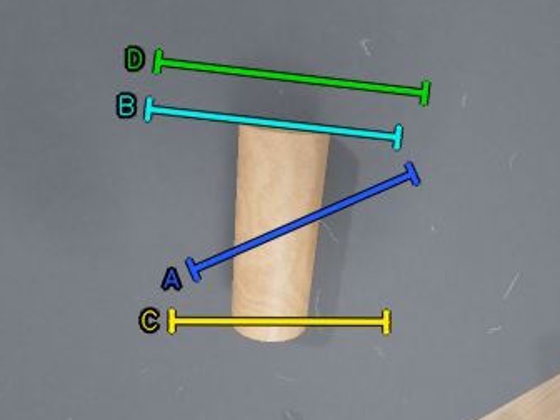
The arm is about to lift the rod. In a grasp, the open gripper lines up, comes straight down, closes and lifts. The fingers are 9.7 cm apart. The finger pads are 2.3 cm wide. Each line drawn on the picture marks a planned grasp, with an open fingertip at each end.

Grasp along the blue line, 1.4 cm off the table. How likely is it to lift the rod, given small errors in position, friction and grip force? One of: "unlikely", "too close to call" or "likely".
likely
